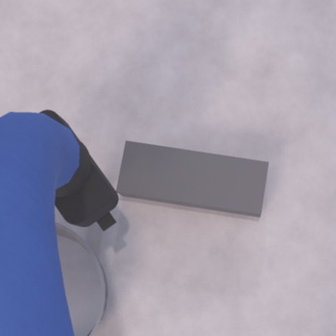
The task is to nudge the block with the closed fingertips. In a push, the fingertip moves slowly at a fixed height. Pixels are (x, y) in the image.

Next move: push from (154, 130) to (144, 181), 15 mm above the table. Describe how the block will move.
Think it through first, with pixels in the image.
In the image, it goes mostly down.
The center of mass is at (194, 179).
The push's line passes left of the center of mass.
Pushing down, left of the center of mass, turns it counterclockwise.
Answer: It slides, and turns counterclockwise by about 25° (seen from above).
